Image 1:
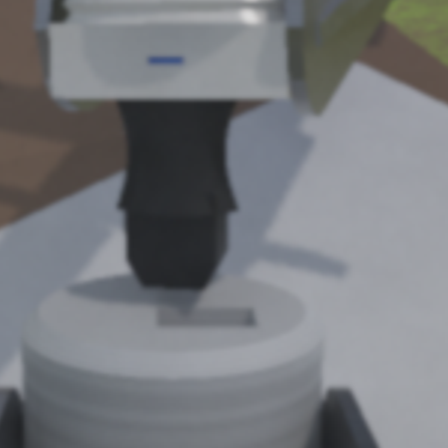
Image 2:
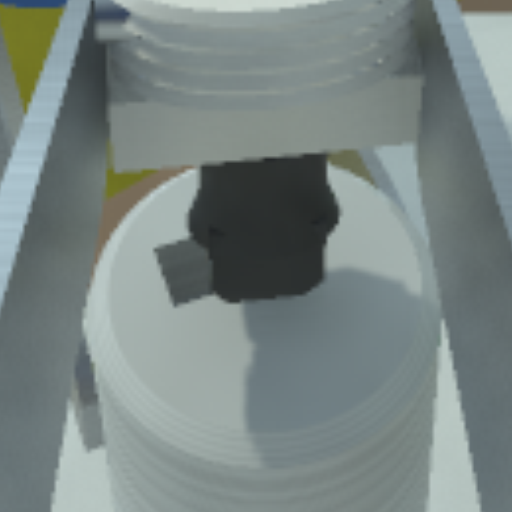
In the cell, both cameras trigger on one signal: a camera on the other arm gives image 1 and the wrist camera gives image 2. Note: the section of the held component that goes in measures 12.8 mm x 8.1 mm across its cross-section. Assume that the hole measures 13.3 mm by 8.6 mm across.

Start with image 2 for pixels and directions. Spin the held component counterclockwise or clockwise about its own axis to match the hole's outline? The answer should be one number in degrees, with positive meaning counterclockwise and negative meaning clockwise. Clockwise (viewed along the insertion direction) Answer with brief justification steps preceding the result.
Across its leading end, its midline runs from (226, 282) to (300, 274)
Matched to the hole, that would run from (228, 289) to (298, 267)
So it's rolled about 13° clockwise
So: 13

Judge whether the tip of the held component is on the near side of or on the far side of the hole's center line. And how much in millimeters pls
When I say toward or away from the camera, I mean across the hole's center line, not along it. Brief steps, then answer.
Image 2: leading end at (263, 278), hole at (216, 260)
Image 1: leading end at (177, 284), hole at (206, 316)
Let g be the gap along the axis, d the offset away from image 2's camera, and s the offset to the right in image 2
s ≈ 5.5 mm
In image 2 it looks -2.3 mm out along the axis: 0.61 g + 0.79 d - 0.02 s = -2.3
In image 1 it looks 4.4 mm out along the axis: 0.95 g - 0.29 d + 0.08 s = 4.4
Solving: g = 2.7 mm, d = -4.8 mm
So: near side, 4.8 mm

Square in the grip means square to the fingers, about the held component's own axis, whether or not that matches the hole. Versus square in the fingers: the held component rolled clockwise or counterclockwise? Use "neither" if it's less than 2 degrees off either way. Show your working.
Across its leading end, its midline runs from (226, 282) to (300, 274)
Square in the fingers, that would run from (226, 278) to (301, 278)
So it's rolled about 6° counterclockwise
So: counterclockwise

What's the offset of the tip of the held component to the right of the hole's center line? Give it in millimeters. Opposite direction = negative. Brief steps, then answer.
Leading end at (263, 278), hole at (216, 260)
Gap along the axis ≈ 2.7 mm
Pushed straight in, it lands at (264, 293)
Its miss has a component of 46.3 px right
Scale that way ≈ 8.44 px/mm
Offset = 46.3 / 8.44 = 5.5 mm
So: 5.5

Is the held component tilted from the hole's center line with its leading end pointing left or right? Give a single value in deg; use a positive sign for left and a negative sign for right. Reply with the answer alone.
1
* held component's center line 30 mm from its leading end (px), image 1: (175, 68)
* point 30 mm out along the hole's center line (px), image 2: (206, 78)
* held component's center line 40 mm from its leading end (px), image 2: (263, 23)
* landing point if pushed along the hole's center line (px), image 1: (177, 302)
